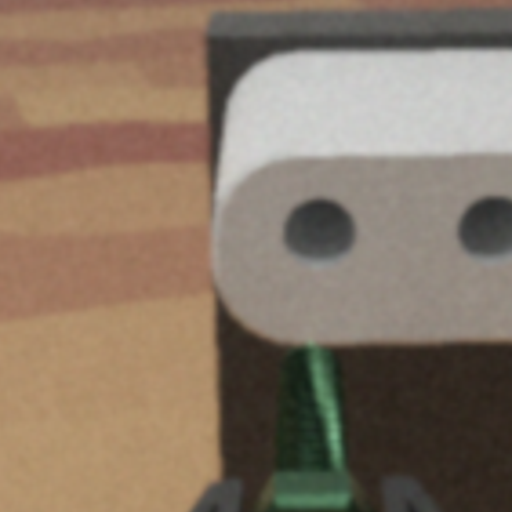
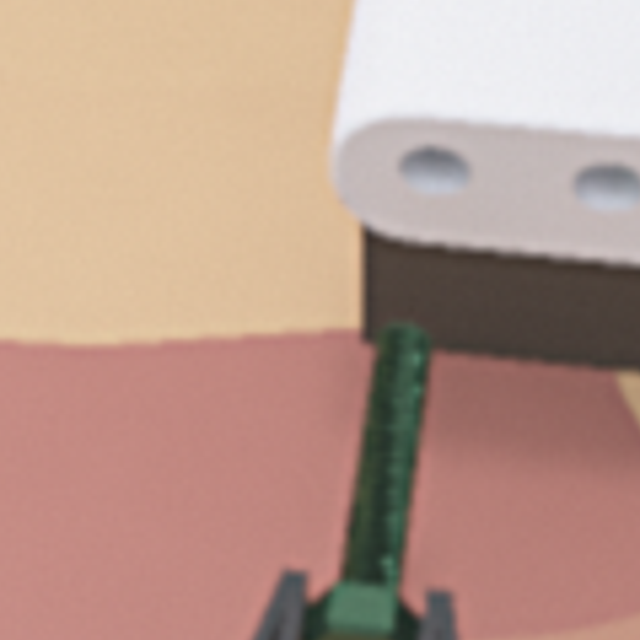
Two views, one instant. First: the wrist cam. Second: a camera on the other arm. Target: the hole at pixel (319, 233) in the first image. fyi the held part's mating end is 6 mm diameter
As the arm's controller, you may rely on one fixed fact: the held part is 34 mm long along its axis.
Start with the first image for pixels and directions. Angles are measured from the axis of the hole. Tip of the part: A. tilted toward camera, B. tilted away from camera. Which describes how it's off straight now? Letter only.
B
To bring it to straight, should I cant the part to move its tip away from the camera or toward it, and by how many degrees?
Tip toward the camera, 2°
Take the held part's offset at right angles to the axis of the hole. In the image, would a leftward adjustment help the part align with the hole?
No
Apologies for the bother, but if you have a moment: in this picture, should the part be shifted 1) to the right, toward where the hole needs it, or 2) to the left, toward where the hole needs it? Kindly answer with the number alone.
1
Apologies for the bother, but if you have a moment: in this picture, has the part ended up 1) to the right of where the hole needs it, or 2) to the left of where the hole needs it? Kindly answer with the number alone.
2
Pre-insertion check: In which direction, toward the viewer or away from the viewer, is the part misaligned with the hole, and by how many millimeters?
Away from the viewer, 7.8 mm
